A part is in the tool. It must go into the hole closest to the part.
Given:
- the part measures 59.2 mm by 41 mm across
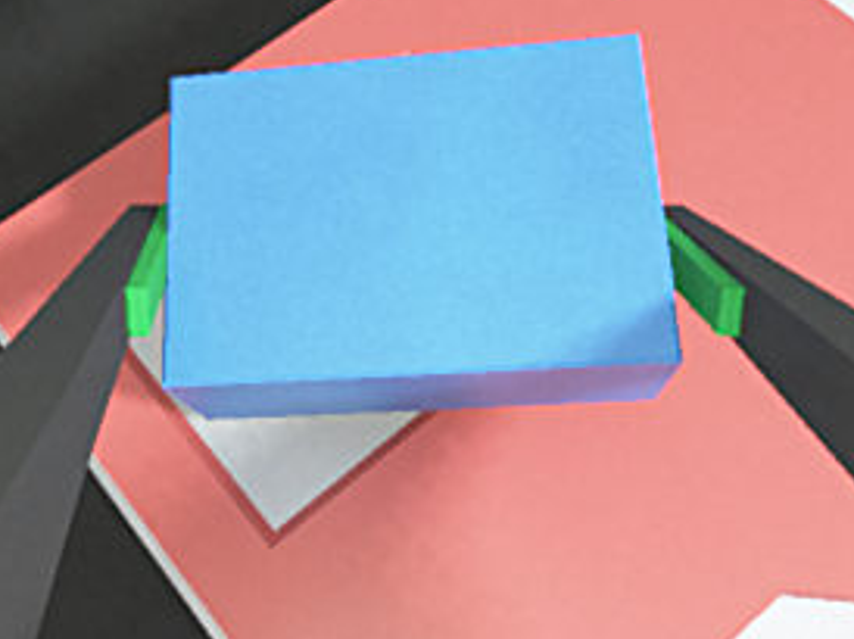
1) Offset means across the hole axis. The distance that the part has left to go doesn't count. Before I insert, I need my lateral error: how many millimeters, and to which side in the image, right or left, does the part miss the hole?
10 mm, right

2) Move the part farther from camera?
Yes

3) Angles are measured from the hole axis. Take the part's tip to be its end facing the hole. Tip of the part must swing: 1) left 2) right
1

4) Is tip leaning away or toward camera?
away

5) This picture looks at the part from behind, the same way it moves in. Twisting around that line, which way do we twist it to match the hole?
Counterclockwise.

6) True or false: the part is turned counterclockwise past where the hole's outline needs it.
False
